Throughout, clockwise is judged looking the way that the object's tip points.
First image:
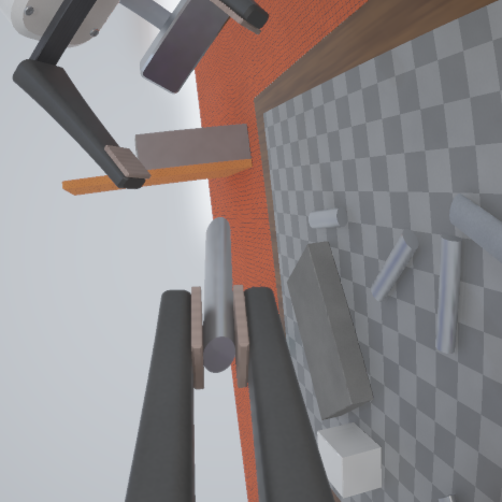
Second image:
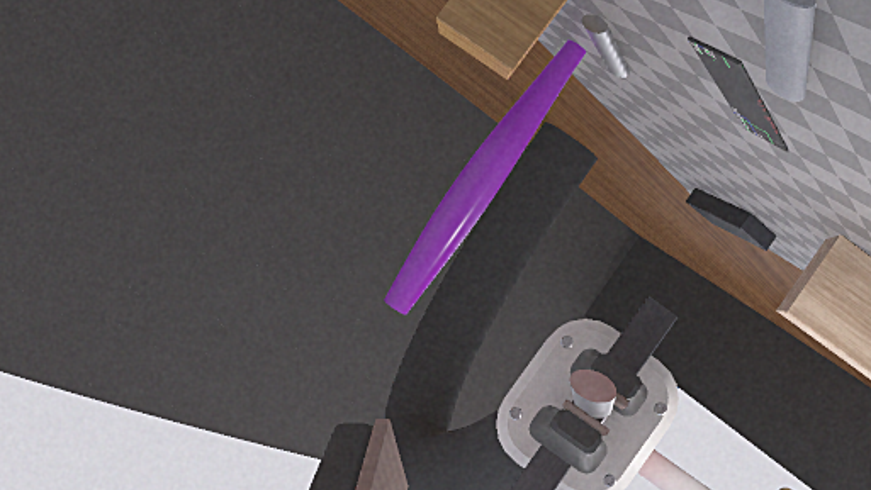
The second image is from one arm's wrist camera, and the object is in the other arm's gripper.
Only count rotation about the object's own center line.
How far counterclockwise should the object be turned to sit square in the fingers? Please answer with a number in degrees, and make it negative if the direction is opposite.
12
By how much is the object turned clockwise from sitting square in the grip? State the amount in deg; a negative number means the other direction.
12
